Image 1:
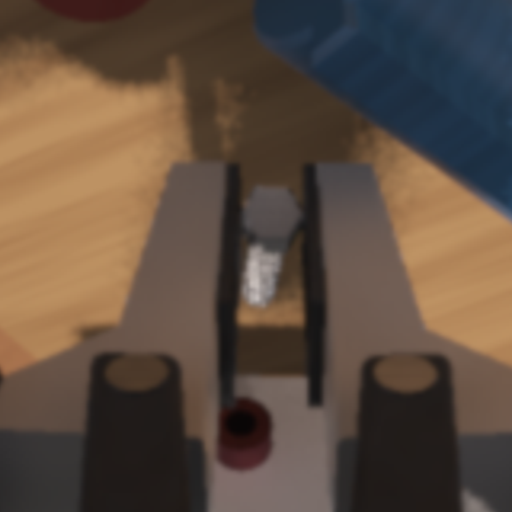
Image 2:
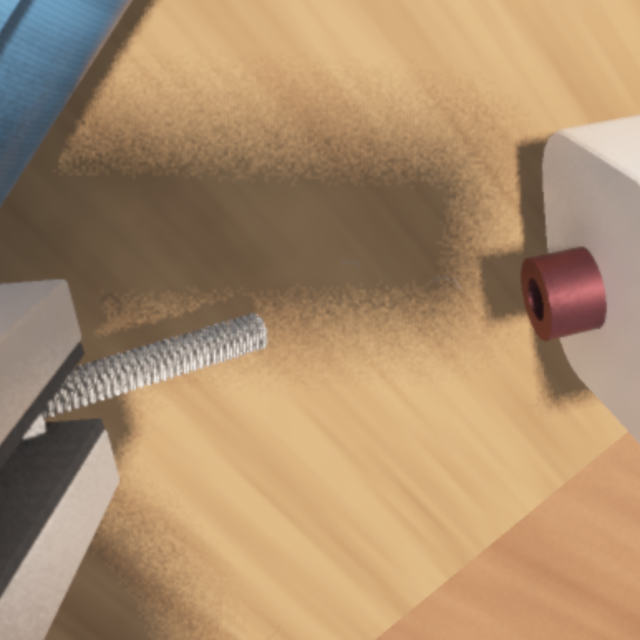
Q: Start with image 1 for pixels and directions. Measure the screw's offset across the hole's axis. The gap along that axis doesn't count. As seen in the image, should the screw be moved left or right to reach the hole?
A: Left

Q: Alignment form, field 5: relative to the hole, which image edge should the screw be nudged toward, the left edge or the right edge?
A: Left edge

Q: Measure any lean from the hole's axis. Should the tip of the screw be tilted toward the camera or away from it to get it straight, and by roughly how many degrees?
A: Toward the camera, 20°

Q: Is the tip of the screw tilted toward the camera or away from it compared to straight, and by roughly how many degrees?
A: Away from the camera, 20°

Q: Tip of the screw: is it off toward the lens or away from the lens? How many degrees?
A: Away from the lens, 20°

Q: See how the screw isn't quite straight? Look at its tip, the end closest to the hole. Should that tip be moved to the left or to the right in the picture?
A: Right

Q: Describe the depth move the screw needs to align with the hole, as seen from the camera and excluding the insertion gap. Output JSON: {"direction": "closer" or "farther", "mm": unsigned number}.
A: {"direction": "closer", "mm": 1.5}

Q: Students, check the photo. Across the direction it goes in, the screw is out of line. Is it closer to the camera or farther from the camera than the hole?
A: Farther
